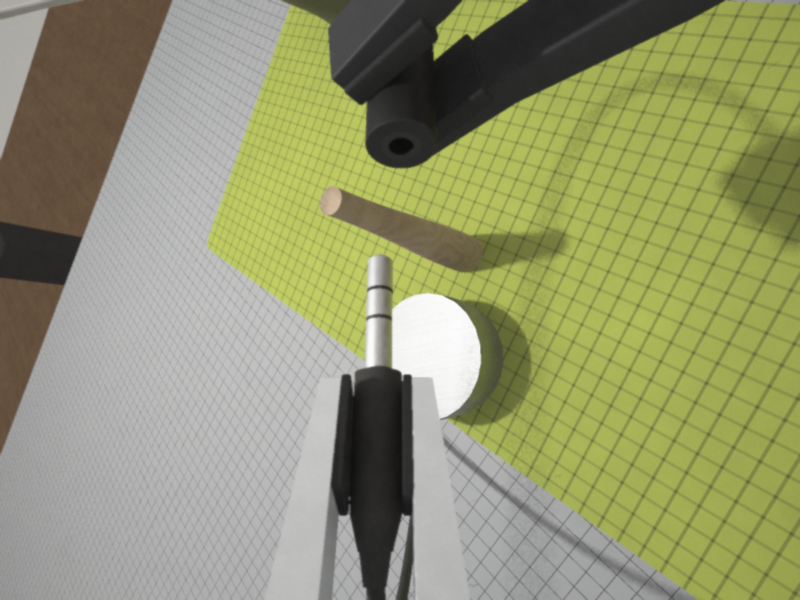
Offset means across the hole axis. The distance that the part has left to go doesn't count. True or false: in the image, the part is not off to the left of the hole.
False

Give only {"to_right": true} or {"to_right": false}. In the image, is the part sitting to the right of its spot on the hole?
{"to_right": false}

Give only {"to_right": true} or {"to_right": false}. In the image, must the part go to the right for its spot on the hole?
{"to_right": true}

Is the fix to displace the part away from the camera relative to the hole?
No

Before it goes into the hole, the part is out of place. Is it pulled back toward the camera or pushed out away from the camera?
Pushed out
